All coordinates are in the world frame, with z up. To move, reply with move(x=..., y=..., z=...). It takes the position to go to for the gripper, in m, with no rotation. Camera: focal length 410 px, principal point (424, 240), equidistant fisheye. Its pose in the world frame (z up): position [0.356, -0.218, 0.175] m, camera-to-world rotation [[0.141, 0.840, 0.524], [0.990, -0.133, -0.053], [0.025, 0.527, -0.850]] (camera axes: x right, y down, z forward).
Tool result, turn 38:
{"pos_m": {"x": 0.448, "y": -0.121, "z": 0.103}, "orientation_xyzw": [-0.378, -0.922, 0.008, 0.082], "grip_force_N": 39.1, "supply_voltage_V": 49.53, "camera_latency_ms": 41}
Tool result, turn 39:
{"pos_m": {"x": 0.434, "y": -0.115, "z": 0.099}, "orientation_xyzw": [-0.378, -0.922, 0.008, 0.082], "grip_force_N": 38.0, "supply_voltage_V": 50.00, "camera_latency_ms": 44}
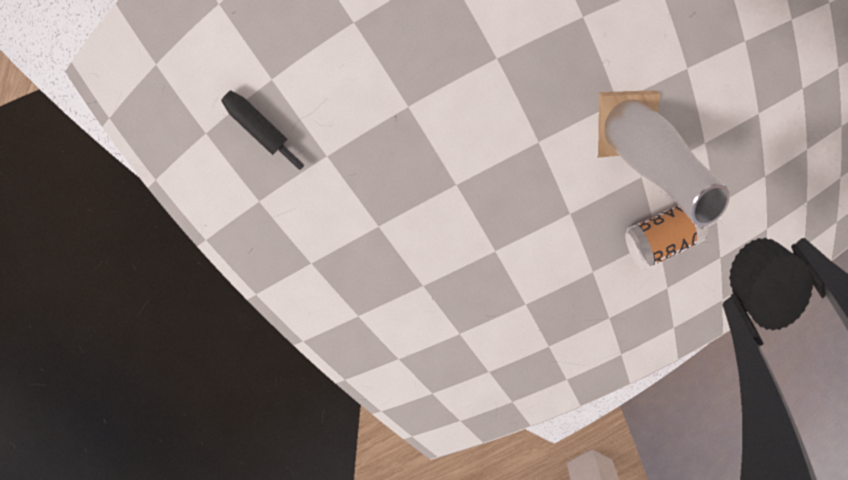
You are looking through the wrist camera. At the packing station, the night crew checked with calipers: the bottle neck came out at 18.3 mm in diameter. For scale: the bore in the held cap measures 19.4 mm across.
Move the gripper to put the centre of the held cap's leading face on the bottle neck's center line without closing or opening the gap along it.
move(x=0.422, y=-0.126, z=0.100)

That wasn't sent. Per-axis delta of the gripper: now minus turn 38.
{"x": -0.014, "y": 0.006, "z": -0.004}

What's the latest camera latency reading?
44 ms

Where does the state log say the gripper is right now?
{"x": 0.434, "y": -0.115, "z": 0.099}
